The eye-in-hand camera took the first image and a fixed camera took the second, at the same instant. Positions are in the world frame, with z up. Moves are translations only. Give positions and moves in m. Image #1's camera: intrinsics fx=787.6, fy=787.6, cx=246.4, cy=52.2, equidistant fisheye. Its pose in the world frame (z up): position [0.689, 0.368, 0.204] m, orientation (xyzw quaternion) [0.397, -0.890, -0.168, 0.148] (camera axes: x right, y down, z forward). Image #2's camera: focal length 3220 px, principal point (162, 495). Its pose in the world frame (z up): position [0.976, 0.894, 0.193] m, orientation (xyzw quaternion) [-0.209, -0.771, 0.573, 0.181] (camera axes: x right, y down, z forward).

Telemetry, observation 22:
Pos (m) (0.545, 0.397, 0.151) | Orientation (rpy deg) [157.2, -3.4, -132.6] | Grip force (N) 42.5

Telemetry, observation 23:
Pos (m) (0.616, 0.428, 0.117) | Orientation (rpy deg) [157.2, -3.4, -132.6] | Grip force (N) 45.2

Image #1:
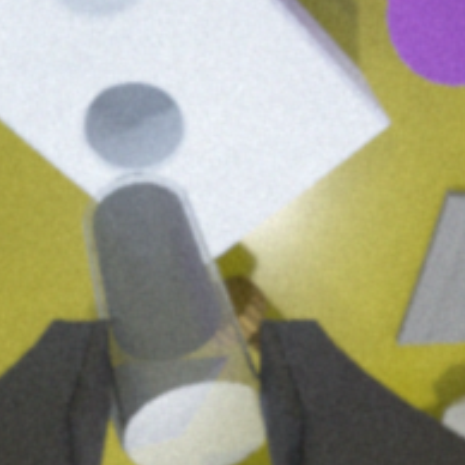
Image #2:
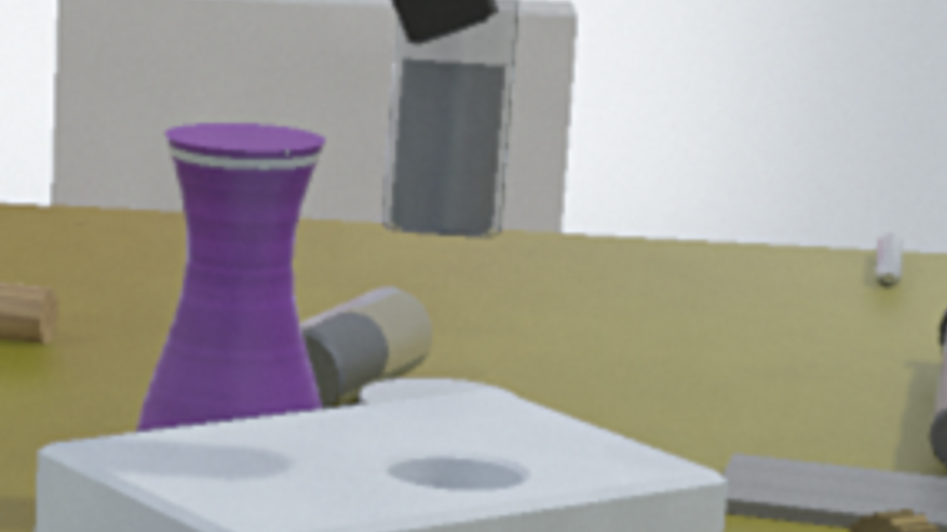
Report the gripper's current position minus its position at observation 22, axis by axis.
(0.071, 0.031, -0.034)
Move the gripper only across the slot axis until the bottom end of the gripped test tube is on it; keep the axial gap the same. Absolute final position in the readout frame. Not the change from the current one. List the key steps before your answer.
Now at (0.616, 0.428, 0.117)
Move by (-0.004, 0.004, 0.000)
x: 0.616 - 0.004 = 0.612
y: 0.428 + 0.004 = 0.432
z: 0.117 + 0.000 = 0.117
Answer: (0.612, 0.432, 0.117)
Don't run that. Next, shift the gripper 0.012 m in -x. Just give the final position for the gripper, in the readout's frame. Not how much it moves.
(0.604, 0.428, 0.117)
